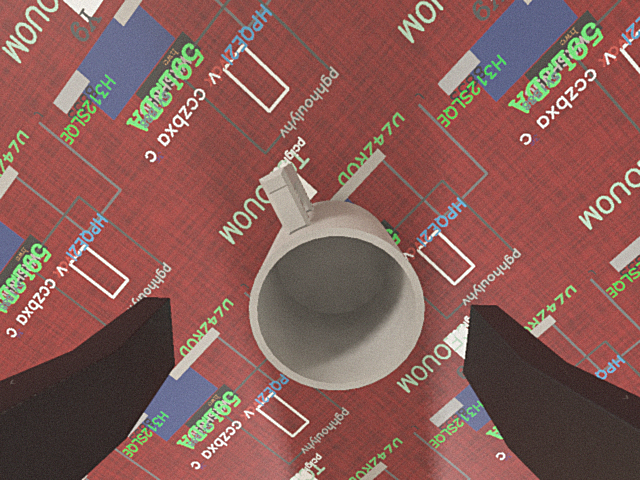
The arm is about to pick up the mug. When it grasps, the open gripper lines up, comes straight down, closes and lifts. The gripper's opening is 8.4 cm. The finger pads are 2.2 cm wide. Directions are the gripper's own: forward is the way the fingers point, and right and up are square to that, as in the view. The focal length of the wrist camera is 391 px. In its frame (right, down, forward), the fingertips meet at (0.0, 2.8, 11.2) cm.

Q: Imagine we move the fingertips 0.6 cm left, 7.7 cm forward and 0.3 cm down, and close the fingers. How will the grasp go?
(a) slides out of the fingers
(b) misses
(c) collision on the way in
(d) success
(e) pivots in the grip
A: c

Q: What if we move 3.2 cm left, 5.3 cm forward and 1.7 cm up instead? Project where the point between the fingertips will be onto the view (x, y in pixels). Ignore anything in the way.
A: (243, 234)

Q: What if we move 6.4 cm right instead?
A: (543, 341)
